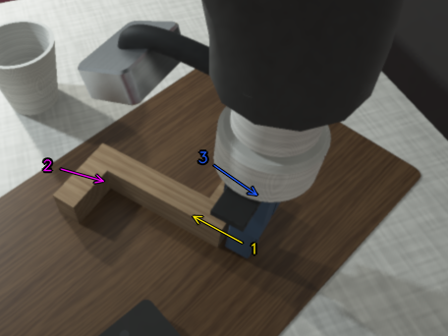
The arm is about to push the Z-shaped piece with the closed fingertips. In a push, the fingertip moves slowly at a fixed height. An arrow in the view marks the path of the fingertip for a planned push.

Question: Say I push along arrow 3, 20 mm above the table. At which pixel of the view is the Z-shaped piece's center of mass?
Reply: [157, 193]

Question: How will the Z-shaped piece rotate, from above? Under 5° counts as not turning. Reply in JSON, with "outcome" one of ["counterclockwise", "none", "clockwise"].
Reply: {"outcome": "clockwise"}
